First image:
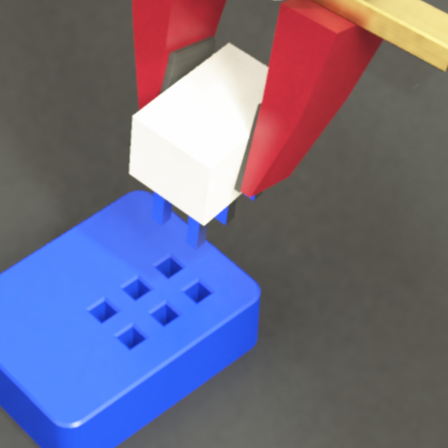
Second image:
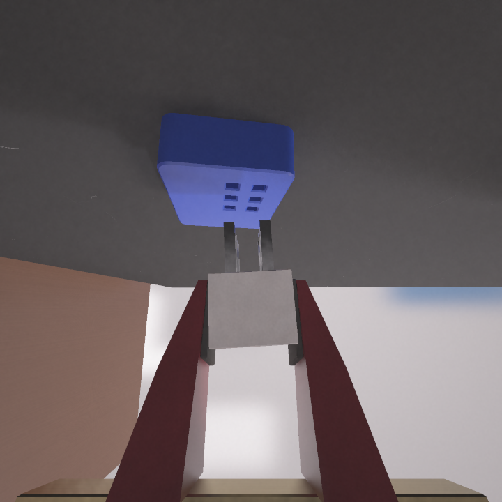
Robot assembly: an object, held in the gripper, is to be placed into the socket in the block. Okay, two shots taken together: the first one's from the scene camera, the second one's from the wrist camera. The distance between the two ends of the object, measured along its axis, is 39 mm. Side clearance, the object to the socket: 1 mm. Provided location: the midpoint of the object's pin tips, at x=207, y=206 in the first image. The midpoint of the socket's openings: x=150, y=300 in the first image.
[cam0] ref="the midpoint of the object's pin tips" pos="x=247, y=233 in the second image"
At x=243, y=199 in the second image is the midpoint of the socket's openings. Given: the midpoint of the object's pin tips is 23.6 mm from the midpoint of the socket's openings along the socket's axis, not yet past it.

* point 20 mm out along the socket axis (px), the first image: x=149, y=252
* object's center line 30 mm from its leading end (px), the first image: x=217, y=128
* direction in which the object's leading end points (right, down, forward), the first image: [-0.05, 0.63, 0.78]
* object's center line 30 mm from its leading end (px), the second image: x=252, y=313
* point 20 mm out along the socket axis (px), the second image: x=242, y=239
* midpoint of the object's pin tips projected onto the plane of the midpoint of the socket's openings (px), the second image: x=248, y=178
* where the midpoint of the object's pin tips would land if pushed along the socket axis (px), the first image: x=206, y=262
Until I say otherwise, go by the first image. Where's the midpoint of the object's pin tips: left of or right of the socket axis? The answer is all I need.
right
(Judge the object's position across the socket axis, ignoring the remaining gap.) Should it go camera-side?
Yes.
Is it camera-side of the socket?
No.
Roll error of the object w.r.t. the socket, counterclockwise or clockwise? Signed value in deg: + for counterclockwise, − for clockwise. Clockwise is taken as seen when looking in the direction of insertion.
8
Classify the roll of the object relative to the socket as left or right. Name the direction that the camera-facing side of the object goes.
right
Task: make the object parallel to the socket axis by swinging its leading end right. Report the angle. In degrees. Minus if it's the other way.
4
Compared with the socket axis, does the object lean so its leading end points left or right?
left
